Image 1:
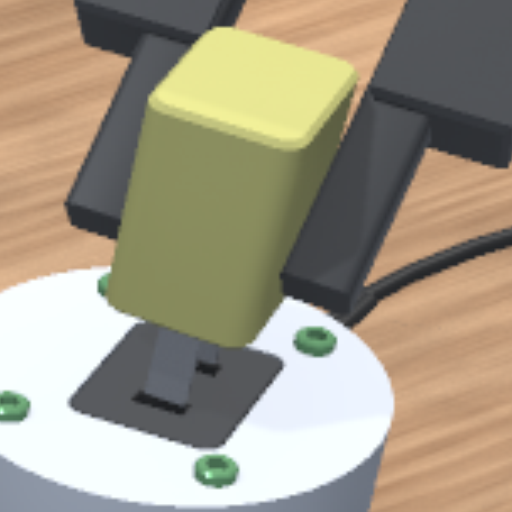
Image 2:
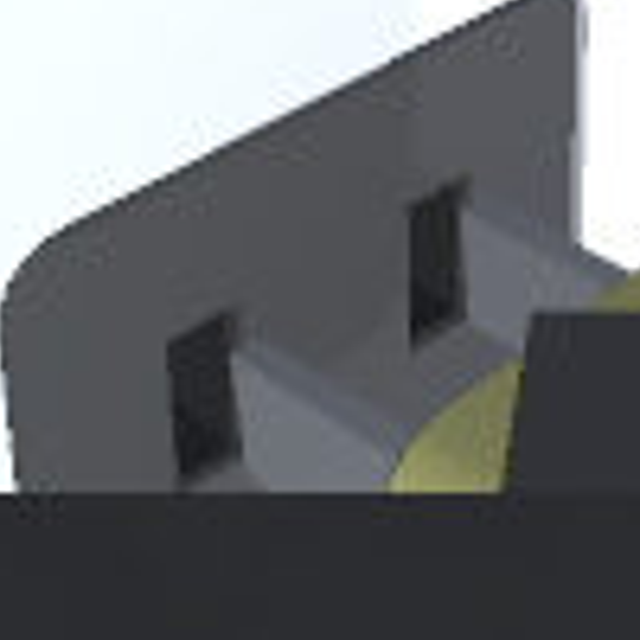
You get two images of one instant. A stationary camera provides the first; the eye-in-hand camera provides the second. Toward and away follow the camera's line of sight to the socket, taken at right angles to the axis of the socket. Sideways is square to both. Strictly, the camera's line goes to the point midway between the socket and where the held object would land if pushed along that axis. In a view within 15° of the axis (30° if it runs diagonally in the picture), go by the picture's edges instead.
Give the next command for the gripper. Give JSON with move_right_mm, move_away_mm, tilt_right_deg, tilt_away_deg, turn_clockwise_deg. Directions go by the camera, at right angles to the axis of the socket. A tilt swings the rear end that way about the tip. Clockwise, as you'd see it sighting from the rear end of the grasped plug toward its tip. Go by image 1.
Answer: {"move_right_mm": -0.4, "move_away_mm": 0.9, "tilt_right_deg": -3, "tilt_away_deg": 3, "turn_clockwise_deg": 1}
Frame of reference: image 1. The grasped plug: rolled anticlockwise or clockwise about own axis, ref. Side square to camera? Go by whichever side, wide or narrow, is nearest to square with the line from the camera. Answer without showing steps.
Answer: clockwise
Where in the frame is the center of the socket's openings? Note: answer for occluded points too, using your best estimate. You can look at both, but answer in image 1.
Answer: [177, 383]
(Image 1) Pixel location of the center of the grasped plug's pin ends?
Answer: [180, 378]
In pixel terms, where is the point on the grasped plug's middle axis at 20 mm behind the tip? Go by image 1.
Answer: [209, 266]
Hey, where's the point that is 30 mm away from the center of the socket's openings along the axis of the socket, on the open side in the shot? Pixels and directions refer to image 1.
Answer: [208, 205]
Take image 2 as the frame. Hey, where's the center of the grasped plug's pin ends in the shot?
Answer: [364, 326]
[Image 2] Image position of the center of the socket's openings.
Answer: [328, 329]
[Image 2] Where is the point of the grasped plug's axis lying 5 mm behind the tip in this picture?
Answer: [444, 374]
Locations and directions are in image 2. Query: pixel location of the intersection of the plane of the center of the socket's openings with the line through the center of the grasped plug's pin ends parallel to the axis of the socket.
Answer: [341, 310]
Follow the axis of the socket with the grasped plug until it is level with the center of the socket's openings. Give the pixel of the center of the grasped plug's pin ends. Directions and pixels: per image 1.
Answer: [179, 386]
